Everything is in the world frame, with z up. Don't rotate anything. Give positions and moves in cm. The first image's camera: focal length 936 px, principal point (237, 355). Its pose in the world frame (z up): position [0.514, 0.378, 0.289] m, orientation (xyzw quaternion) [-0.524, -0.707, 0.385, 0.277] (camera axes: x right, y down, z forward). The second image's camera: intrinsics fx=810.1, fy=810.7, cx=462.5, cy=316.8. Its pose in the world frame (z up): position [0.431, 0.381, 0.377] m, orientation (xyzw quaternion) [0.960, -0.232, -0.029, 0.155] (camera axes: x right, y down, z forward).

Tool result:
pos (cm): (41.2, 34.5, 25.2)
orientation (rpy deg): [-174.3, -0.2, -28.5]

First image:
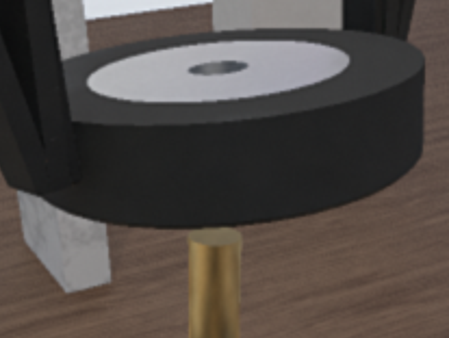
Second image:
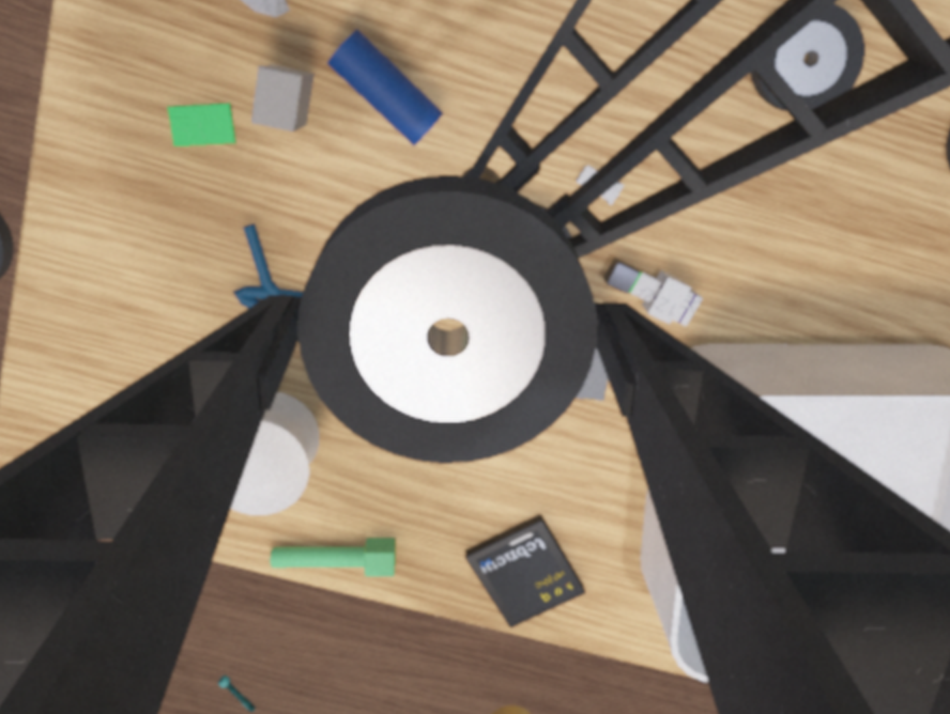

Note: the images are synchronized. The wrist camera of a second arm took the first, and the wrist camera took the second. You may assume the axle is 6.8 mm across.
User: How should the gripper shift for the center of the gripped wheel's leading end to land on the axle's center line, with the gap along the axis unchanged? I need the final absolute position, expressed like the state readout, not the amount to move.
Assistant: (41.1, 34.3, 25.2)

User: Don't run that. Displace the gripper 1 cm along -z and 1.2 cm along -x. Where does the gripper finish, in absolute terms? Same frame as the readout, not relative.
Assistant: (40.0, 34.5, 24.2)
